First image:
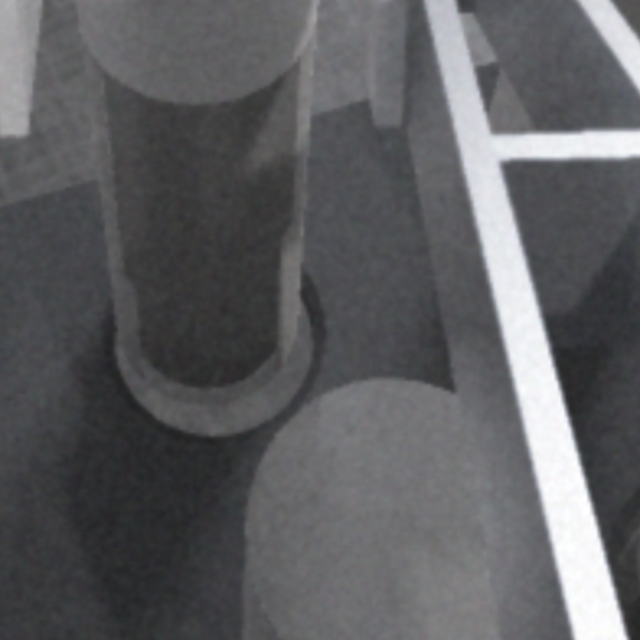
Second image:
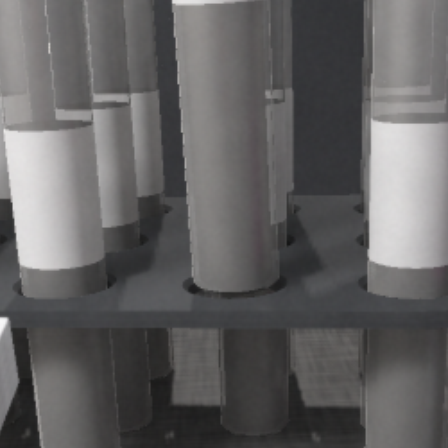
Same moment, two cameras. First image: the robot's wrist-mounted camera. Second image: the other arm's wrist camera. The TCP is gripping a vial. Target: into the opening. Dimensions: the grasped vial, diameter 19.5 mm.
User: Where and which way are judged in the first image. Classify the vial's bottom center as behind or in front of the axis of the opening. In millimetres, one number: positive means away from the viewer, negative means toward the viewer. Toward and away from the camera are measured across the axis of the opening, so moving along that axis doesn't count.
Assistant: 0.8
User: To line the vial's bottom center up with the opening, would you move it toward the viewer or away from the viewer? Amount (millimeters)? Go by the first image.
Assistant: 0.8 mm toward
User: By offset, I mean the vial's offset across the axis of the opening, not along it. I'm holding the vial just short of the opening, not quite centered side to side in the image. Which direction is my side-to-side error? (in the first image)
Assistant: Leftward.
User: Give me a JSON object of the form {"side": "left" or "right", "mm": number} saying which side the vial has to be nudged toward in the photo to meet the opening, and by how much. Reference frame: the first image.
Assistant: {"side": "right", "mm": 0.7}
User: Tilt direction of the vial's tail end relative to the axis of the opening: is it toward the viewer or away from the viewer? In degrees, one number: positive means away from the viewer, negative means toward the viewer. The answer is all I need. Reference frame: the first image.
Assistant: 3
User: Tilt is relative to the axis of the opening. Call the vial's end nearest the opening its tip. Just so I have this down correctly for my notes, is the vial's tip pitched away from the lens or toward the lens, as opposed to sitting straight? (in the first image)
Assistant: Toward
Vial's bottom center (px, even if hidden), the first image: [207, 319]
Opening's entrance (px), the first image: [213, 329]
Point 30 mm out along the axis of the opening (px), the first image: [211, 209]
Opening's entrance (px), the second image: [234, 283]
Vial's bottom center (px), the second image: [236, 281]
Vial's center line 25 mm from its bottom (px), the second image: [230, 172]
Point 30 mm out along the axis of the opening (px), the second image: [230, 149]
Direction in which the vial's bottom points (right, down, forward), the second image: [0.05, 0.91, 0.41]
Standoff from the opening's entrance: 0.7 mm
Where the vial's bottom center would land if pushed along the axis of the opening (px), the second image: [236, 284]
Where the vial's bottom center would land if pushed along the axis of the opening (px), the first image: [207, 321]
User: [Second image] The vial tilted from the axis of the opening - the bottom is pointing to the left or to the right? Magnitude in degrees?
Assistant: 1° right
